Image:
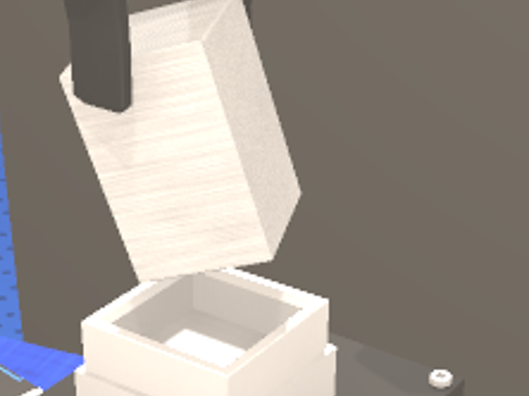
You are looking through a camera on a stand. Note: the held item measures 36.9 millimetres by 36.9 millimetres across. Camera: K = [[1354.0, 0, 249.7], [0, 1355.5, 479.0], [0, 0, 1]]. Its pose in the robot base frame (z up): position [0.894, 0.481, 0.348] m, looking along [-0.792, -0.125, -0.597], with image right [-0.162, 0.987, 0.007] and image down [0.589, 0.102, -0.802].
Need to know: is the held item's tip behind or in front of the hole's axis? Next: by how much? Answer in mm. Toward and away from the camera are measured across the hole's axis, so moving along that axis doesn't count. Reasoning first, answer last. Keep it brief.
Leading end at [222, 239], hole at [206, 310]
Gap along the axis ≈ 17.9 mm
Pushed straight in, it lands at [223, 298]
Its miss has a component of 11.3 px away from the viewer
Scale that way ≈ 1.82 px/mm
Offset = 11.3 / 1.82 = 6.2 mm
Answer: 6.2 mm behind

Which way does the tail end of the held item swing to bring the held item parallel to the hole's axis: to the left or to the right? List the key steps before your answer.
Leading end at [222, 239]
50 mm back along its center line: [160, 59]
If it were straight, that would be at [221, 52]
The difference has a component of 61.8 px to the left
At about 4.1 px/mm, that's 61.8 / 4.1 = 15.1 mm
Its tail end leans asin(15.1 / 50) = 18° that way, so its leading end points to the right
Answer: Right

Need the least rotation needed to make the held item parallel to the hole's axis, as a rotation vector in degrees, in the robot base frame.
[-18, -1, 0]

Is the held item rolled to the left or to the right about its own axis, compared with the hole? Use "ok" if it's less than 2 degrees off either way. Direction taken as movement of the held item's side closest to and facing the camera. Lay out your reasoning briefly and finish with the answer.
Across its leading end, its midline runs from [161, 250] to [285, 227]
Matched to the hole, that would run from [172, 238] to [276, 240]
So it's rolled about 21° to the right
Answer: Right

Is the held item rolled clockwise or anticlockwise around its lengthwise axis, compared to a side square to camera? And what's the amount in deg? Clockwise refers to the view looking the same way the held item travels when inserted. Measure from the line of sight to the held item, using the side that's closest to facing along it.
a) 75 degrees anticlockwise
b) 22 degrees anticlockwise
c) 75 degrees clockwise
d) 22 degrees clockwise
d

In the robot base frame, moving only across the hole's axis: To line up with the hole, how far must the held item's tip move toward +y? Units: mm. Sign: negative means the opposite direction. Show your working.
Move to the right ≈ -4.4 mm, along [-0.19, 0.98, 0.00]
Move away from the viewer ≈ -6.2 mm, along [-0.98, -0.19, 0.00]
y: -4.4 × 0.98 + -6.2 × -0.19 = -3.1 mm
Answer: -3.1

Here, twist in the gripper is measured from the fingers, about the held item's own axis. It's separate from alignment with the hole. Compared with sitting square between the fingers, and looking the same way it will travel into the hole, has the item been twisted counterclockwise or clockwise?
counterclockwise

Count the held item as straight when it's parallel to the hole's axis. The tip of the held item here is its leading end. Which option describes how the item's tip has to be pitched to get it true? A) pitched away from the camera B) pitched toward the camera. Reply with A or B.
A

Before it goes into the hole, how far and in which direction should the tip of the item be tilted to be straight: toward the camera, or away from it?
2° away from the camera
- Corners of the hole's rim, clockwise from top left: [108, 318], [192, 264], [303, 301], [223, 361]
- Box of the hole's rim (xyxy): [108, 264, 303, 361]
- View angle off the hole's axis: 60 degrees
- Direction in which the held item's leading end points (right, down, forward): [0.30, 0.79, 0.54]
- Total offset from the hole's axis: 7.6 mm
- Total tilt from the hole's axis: 18 degrees
